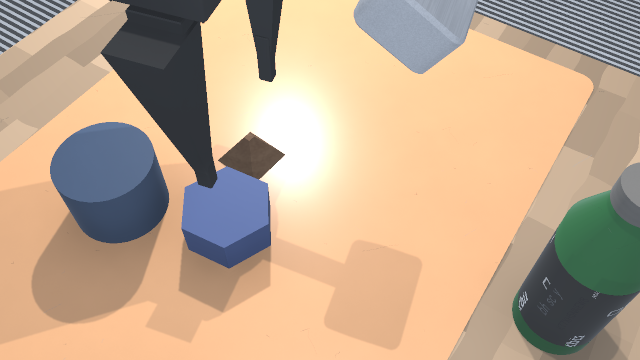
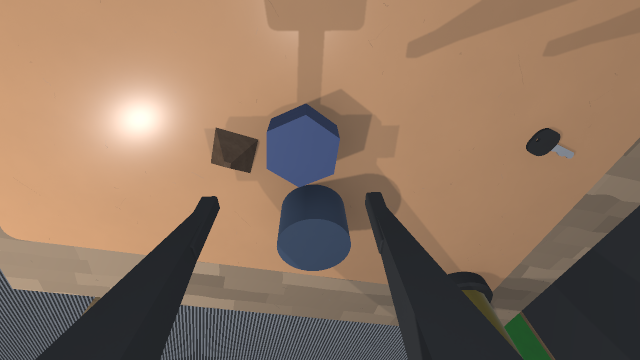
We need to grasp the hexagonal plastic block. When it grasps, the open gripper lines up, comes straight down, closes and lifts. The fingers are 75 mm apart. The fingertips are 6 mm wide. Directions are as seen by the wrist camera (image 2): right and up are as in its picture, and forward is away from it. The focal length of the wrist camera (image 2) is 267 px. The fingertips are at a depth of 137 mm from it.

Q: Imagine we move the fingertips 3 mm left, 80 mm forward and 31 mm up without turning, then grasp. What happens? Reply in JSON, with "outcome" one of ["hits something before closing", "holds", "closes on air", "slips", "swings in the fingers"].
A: {"outcome": "closes on air"}

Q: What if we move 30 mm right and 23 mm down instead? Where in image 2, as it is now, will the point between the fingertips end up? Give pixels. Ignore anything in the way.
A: (350, 244)

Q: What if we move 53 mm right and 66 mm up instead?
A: (395, 71)

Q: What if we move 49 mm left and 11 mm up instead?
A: (198, 179)

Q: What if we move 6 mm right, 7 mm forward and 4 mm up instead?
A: (304, 191)
